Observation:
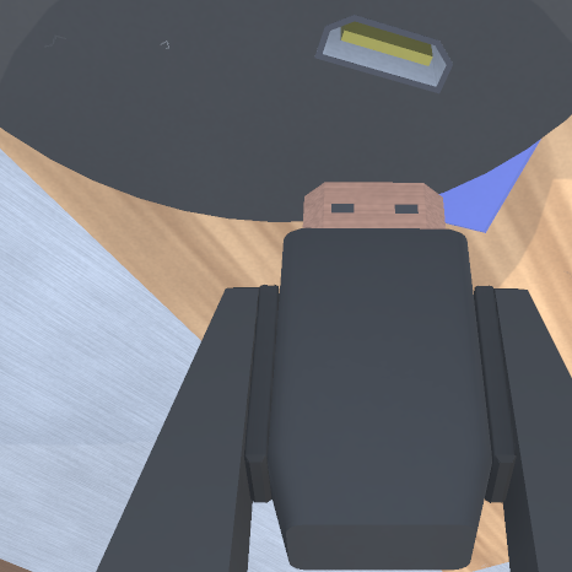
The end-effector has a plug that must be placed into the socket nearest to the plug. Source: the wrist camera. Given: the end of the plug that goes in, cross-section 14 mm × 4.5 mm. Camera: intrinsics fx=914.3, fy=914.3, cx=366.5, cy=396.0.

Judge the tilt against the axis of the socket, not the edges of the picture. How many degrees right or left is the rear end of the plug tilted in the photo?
2° left.
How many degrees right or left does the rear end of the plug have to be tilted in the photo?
2° right.
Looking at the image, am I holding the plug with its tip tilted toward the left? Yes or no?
No
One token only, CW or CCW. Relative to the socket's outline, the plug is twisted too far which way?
CCW
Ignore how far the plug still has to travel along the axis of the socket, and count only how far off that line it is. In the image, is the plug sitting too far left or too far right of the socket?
Left
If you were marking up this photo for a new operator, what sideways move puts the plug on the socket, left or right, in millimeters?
Right, 2.9 mm
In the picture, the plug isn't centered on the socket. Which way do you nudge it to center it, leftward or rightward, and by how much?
Rightward, 2.9 mm
